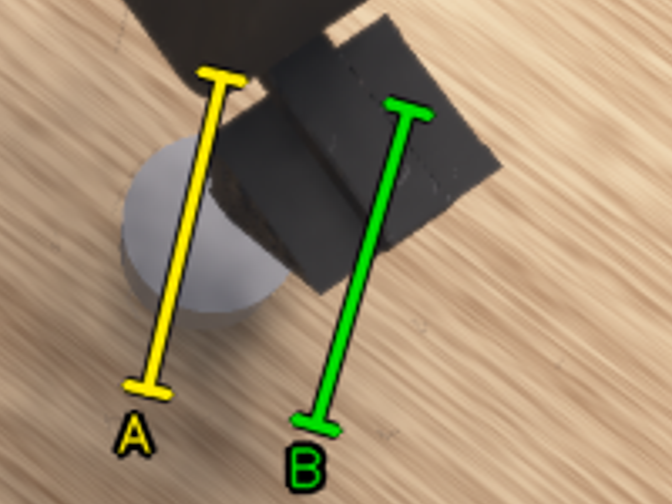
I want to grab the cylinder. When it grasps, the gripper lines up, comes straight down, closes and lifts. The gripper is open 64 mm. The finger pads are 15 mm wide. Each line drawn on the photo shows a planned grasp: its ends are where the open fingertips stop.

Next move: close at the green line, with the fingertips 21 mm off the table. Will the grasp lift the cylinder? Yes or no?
No
